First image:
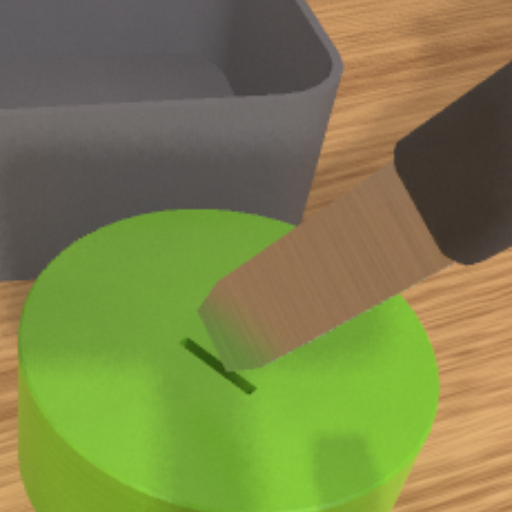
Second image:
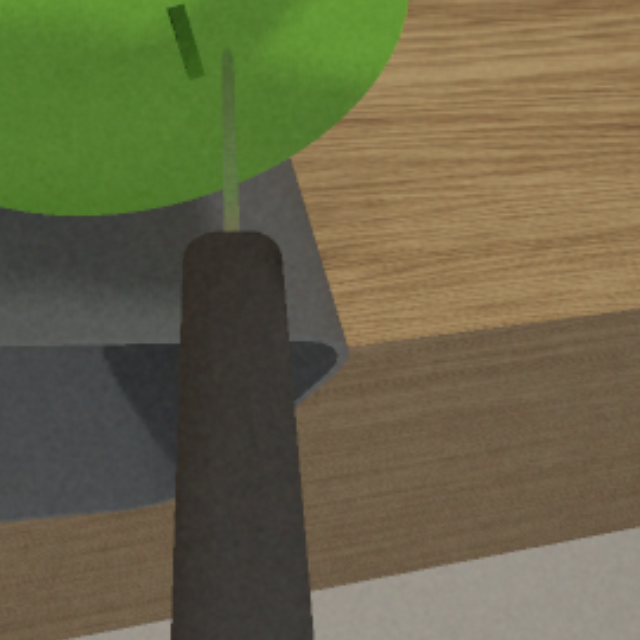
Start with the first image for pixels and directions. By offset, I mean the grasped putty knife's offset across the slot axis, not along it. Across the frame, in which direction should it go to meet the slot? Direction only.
right

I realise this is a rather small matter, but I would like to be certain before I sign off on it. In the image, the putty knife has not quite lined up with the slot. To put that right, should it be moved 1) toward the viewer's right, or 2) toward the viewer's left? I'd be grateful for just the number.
1

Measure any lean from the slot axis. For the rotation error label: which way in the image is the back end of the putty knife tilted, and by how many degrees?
Right, 30°

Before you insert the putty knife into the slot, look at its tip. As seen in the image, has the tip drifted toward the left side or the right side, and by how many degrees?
The left side, 30 degrees

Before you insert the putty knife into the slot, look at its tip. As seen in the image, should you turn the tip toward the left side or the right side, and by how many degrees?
The right side, 30 degrees

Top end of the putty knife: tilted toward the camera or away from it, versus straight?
Toward

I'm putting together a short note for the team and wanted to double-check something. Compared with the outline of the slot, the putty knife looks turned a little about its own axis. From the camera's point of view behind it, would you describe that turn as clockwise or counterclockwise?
Clockwise

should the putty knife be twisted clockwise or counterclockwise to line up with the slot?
counterclockwise

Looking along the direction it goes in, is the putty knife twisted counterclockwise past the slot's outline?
No.

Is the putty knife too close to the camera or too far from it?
Too close

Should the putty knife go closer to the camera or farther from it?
Farther

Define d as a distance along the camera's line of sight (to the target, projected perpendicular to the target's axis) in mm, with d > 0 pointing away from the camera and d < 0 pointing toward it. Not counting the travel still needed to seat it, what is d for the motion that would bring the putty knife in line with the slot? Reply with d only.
4
